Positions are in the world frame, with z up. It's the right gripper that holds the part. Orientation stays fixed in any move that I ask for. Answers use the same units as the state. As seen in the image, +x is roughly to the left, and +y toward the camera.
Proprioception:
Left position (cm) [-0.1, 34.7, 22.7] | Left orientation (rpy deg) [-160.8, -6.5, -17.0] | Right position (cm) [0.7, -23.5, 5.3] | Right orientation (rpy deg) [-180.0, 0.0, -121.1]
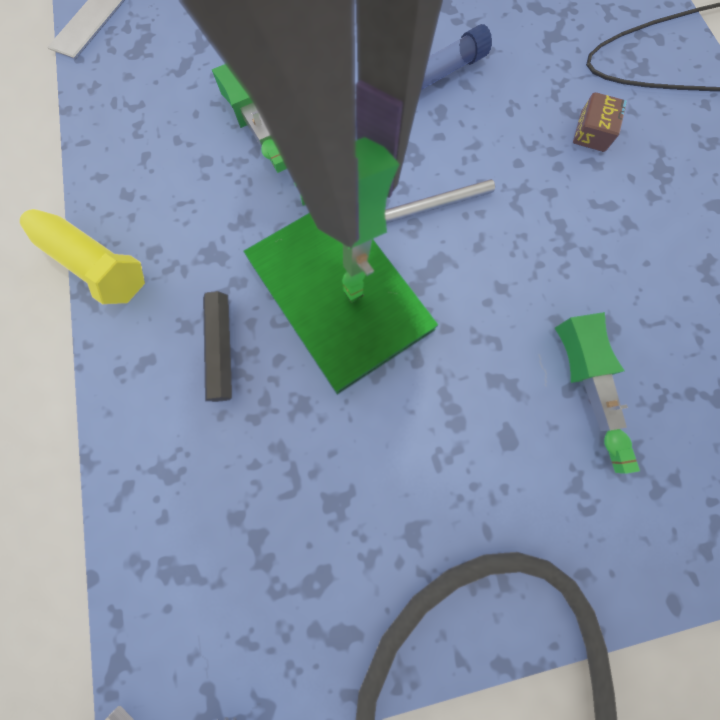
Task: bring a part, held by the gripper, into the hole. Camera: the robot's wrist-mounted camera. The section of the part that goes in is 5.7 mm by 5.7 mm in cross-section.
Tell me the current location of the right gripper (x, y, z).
[0.7, -23.5, 5.3]
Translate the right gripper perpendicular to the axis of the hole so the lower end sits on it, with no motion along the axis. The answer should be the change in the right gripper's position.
[0.0, -0.1, 0.0]
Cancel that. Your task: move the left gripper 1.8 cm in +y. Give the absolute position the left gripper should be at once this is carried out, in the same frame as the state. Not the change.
[-0.1, 36.5, 22.7]
